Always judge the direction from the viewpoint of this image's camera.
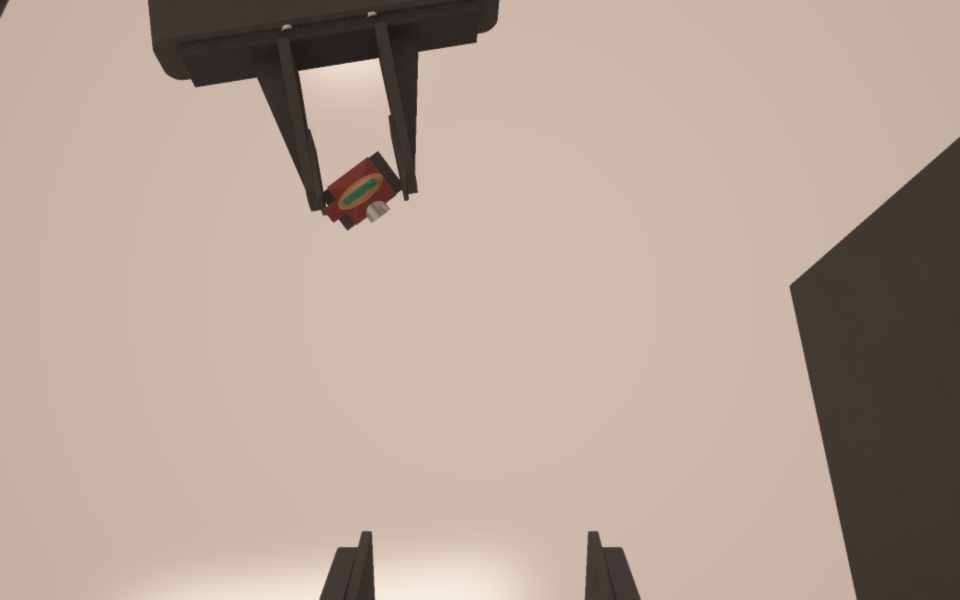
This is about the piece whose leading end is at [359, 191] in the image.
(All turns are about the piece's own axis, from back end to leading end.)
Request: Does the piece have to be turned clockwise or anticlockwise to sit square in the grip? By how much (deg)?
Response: Clockwise, 26 degrees
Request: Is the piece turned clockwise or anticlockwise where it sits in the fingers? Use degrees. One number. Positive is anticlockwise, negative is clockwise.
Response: 26
